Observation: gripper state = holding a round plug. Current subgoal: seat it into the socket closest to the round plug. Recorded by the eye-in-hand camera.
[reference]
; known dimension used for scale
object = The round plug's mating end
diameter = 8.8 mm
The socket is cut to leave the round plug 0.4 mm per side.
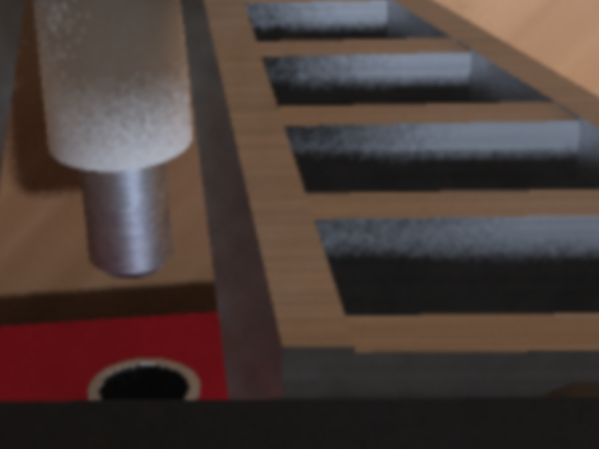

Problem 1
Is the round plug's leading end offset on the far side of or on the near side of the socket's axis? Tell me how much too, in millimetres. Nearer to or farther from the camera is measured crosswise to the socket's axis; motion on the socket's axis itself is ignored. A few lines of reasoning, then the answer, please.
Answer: Tip at (131, 264), socket at (144, 389)
Gap along the axis ≈ 13.0 mm
Pushed straight in, it lands at (142, 375)
Its miss has a component of 13.9 px to the far side
Scale that way ≈ 5.19 px/mm
Offset = 13.9 / 5.19 = 2.7 mm
Answer: Far side, 2.7 mm

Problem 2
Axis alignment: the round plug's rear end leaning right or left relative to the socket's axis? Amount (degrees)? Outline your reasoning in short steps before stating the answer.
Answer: Tip at (131, 264)
20 mm back along its center line: (115, 85)
If it were straight, that would be at (115, 85)
The difference has a component of 0.0 px left
At about 9.92 px/mm, that's 0.0 / 9.92 = 0.0 mm
Its rear end leans asin(0.0 / 20) = 0° that way
Answer: 0 degrees
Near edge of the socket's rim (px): (146, 414)
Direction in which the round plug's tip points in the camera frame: [0.10, 0.96, 0.26]
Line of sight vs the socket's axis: 58 degrees
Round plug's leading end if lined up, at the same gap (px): (133, 277)
